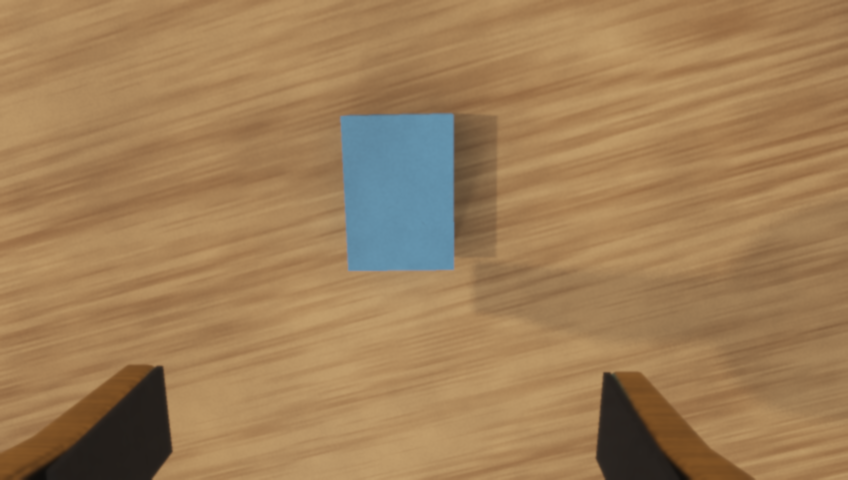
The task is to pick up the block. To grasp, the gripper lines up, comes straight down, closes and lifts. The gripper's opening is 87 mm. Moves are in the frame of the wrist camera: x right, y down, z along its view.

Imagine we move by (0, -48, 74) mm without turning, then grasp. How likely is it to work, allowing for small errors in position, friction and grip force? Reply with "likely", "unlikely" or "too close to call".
too close to call

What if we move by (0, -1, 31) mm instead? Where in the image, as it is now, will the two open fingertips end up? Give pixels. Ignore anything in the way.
(222, 368) and (561, 373)
